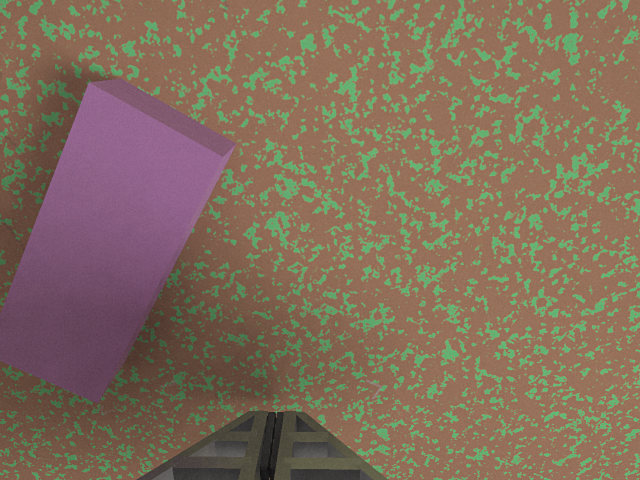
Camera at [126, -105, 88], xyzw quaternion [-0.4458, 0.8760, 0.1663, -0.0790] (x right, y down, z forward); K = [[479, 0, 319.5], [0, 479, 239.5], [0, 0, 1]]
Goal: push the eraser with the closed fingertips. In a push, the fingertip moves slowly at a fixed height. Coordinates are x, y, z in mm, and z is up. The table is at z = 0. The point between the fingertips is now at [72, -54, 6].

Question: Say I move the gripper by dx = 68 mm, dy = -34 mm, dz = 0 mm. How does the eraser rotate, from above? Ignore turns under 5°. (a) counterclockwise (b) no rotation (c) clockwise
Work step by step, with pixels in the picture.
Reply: The push goes from [276, 418] to [181, 40].
In the picture, it goes mostly up.
The center of mass is at [108, 250].
The push's line passes right of the center of mass.
Pushing up, right of the center of mass, turns it counterclockwise.
Answer: a
